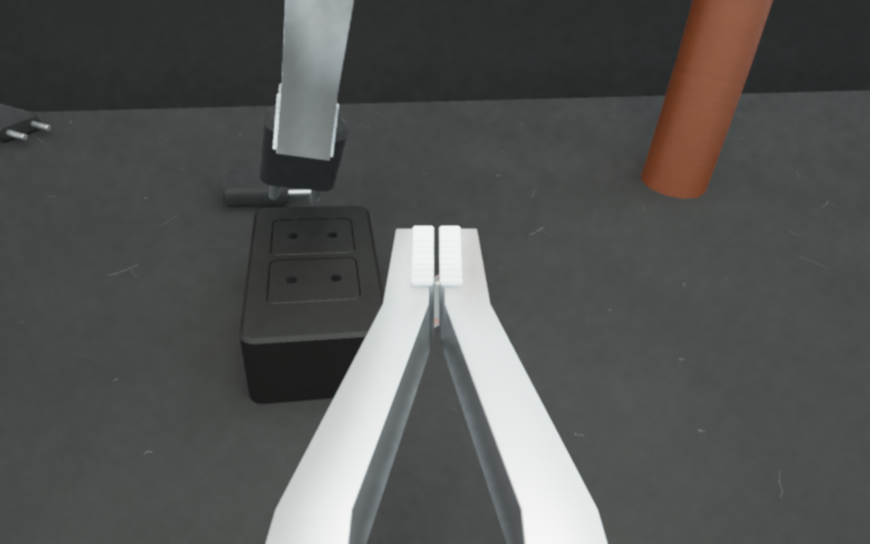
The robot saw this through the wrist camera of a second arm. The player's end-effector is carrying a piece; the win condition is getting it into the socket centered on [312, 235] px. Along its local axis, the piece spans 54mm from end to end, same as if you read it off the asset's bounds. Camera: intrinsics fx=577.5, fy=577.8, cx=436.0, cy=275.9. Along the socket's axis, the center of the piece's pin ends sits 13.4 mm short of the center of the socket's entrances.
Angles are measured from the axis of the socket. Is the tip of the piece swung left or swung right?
It's swung left.
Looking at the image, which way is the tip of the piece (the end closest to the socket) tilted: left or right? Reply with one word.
left
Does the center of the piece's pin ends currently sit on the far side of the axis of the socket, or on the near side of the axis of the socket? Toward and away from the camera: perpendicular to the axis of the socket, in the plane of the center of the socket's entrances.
far side
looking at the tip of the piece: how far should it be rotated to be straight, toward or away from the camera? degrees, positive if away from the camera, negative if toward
-24.8°
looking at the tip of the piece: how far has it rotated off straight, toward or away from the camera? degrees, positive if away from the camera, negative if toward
+24.8°
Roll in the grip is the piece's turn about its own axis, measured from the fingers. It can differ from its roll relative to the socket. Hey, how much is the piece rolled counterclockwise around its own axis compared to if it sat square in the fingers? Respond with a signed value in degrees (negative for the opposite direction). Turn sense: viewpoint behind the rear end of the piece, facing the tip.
+3.7
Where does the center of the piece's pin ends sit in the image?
(293, 198)
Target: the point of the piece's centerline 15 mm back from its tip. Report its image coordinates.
(297, 179)
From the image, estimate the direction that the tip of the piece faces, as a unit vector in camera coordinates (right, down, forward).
[-0.31, 0.48, 0.82]
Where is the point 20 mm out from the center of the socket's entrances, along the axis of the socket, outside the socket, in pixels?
(310, 199)
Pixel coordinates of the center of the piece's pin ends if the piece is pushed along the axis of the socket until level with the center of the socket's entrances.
(295, 222)
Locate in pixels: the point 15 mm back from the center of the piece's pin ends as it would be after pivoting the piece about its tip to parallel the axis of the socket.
(291, 170)
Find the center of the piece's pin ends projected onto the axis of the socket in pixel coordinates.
(311, 211)
